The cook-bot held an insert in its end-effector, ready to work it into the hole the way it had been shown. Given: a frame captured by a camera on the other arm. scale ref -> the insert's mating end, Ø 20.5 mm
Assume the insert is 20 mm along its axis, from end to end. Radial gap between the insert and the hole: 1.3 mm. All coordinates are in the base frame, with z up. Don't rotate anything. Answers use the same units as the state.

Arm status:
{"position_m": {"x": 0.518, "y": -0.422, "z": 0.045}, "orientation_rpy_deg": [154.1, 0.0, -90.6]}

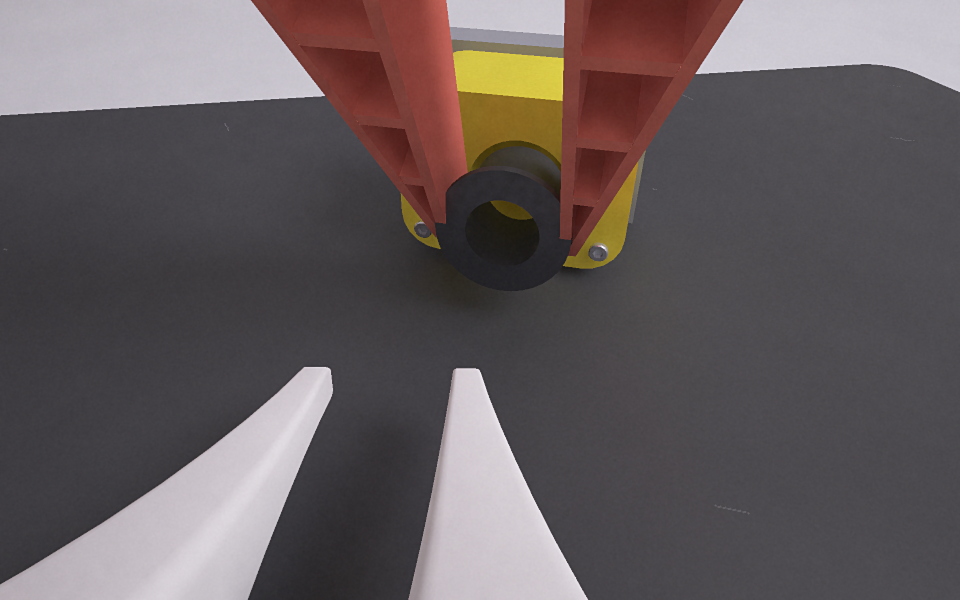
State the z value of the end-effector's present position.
0.045
